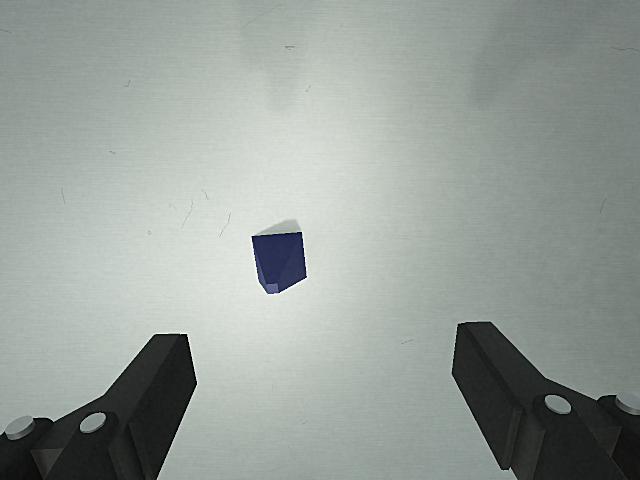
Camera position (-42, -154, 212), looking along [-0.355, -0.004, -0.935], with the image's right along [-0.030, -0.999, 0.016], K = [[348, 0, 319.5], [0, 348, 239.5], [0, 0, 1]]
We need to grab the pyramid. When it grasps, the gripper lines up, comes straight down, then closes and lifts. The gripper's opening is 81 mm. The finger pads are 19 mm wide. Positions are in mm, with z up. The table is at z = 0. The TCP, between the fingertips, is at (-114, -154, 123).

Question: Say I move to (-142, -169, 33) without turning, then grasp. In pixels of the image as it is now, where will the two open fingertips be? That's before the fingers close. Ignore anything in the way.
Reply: (275, 293) and (415, 288)

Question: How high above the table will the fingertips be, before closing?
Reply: 33 mm

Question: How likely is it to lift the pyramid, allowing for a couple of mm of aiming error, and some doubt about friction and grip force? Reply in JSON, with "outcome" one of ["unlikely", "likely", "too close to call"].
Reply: {"outcome": "unlikely"}

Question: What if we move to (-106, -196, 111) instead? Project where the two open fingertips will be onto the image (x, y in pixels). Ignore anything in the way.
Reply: (326, 312) and (567, 303)

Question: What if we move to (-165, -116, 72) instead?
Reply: (167, 376) and (328, 369)
